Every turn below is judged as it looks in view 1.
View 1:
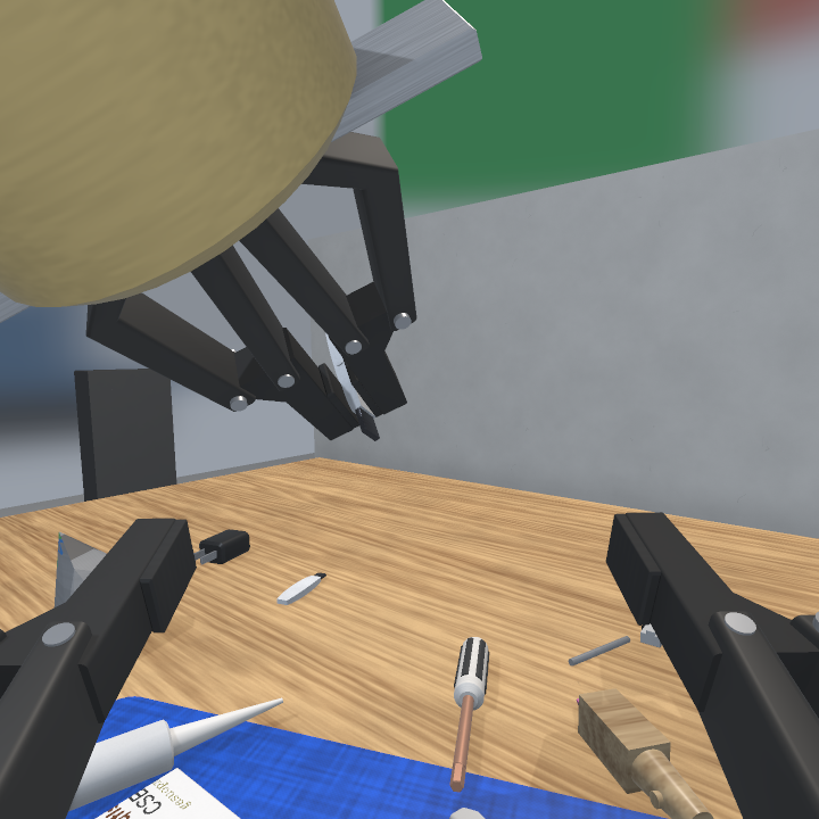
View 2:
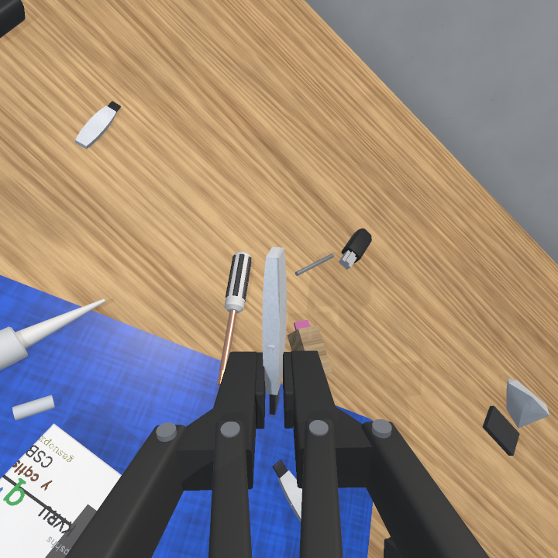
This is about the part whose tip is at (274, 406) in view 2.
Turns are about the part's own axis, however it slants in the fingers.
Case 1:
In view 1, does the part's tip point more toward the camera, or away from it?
Toward
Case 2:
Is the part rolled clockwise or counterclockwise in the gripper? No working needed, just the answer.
Counterclockwise
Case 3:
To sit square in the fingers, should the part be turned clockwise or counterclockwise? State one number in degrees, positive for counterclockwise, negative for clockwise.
-11.4
